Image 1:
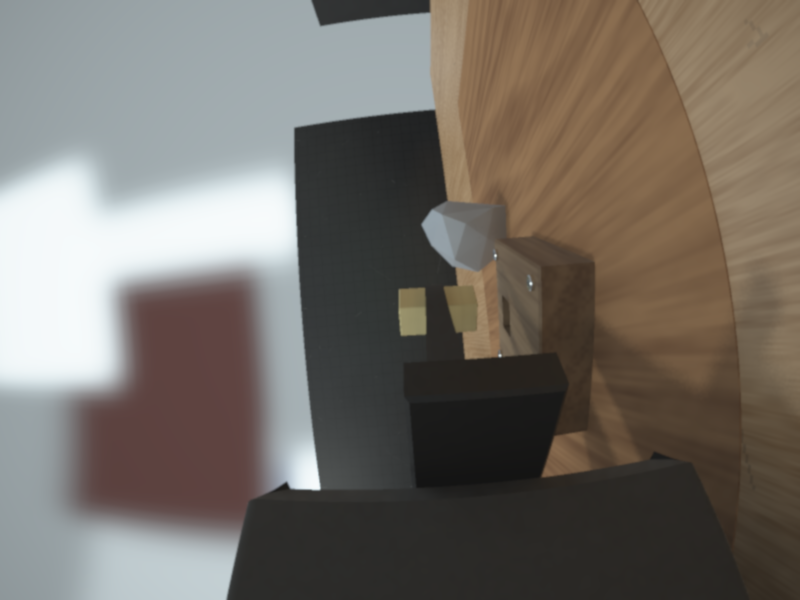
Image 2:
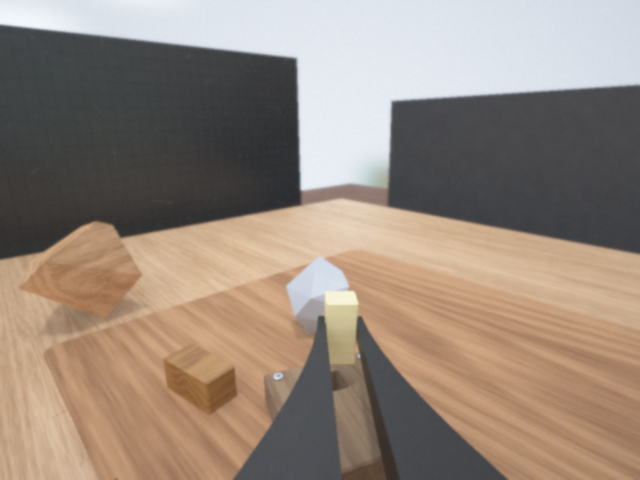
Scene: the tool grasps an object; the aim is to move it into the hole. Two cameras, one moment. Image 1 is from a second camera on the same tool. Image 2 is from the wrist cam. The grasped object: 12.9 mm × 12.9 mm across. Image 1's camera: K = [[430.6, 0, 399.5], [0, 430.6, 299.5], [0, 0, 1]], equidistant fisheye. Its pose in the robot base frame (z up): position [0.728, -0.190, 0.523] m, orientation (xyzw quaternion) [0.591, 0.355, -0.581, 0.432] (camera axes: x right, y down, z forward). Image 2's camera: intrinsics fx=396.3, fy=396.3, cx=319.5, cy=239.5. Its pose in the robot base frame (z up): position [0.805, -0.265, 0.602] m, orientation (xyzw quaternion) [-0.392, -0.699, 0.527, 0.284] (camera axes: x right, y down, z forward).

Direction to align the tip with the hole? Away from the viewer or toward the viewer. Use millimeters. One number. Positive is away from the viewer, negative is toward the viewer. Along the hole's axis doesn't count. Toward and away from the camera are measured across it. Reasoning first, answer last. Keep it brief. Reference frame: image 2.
Image 2: tip at [338, 356], hole at [329, 381]
Image 1: tip at [474, 307], hole at [506, 315]
Let g be the gap along the axis, d the offset away from image 2's camera, and s the offset to the right in image 2
s ≈ 3.9 mm
In image 2 it looks 10.5 mm out along the axis: 0.81 g + 0.59 d - 0.01 s = 10.5
In image 1 it looks -4.1 mm across the axis (down is positive): -0.65 d - 0.76 s = -4.1
Solving: g = 11.7 mm, d = 1.7 mm
Final answer: -1.7

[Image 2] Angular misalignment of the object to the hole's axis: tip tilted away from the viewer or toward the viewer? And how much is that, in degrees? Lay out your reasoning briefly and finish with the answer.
Tip at [338, 356]
20 mm back along its center line: [340, 314]
If it were straight, that would be at [338, 315]
The difference has a component of 0.4 px away from the viewer
At about 1.1 px/mm, that's 0.4 / 1.1 = 0.4 mm
Its rear end leans asin(0.4 / 20) = 1° that way, so its tip points toward the viewer
Final answer: toward, 1°

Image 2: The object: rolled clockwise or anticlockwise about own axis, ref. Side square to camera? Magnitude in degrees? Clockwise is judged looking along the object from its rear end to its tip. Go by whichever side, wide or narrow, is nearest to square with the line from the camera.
anticlockwise, 6°

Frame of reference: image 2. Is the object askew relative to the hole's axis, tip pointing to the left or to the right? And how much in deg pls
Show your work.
Tip at [338, 356]
20 mm back along its center line: [340, 314]
If it were straight, that would be at [338, 315]
The difference has a component of 1.8 px to the right
At about 2.36 px/mm, that's 1.8 / 2.36 = 0.8 mm
Its rear end leans asin(0.8 / 20) = 2° that way, so its tip points to the left
Final answer: left, 2°

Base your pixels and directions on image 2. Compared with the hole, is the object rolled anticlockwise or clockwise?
clockwise

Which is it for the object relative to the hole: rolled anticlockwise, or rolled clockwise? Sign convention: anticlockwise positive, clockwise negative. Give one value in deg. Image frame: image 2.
-19

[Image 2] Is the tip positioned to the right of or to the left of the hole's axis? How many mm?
right, 3.9 mm

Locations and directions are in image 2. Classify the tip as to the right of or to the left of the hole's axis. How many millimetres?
right, 3.9 mm

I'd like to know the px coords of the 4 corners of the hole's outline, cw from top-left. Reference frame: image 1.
[501, 294], [509, 303], [510, 338], [503, 326]

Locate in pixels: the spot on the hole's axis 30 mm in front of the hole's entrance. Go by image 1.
[427, 323]

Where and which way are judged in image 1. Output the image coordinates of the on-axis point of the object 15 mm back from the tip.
[434, 310]

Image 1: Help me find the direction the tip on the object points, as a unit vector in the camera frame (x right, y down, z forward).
[1.00, -0.06, -0.04]

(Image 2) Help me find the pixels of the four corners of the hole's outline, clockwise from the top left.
[310, 376], [337, 370], [350, 387], [321, 394]

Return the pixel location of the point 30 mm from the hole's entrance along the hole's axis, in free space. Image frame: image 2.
[329, 320]

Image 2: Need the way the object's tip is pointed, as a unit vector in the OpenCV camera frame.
[-0.02, 0.96, 0.27]

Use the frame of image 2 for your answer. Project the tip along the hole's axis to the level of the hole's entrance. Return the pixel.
[338, 379]

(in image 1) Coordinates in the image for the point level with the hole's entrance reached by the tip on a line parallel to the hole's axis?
[505, 304]
